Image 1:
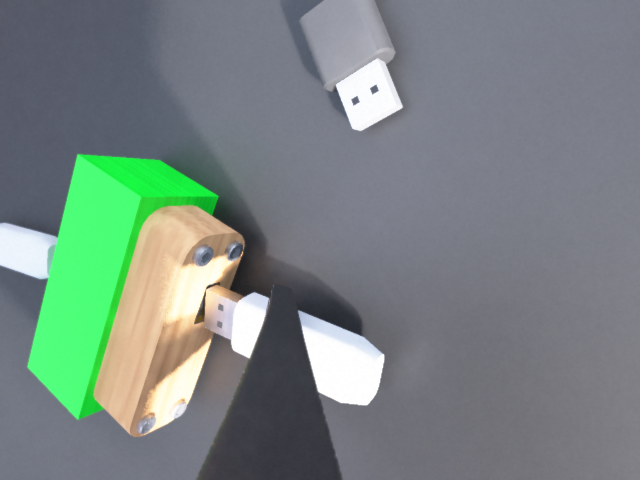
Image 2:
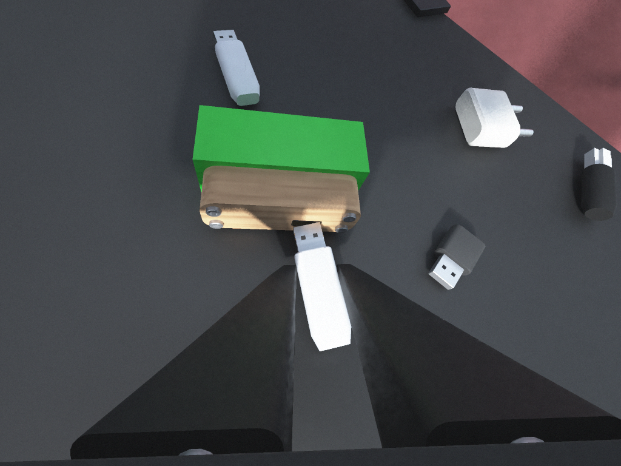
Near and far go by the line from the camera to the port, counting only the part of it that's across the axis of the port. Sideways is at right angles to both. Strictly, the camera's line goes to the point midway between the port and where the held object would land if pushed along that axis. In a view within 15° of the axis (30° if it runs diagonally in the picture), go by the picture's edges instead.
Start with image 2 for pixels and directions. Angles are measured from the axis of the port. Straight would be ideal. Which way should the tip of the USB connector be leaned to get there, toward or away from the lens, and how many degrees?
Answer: Away from the lens, 4°
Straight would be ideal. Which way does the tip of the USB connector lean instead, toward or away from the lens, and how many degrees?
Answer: Toward the lens, 4°
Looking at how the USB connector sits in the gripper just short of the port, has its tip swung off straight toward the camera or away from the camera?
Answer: Its tip has swung 4° toward the camera.
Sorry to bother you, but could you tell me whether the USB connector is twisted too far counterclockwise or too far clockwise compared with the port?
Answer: Counterclockwise
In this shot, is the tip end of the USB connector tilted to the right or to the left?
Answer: It's tilted to the left.
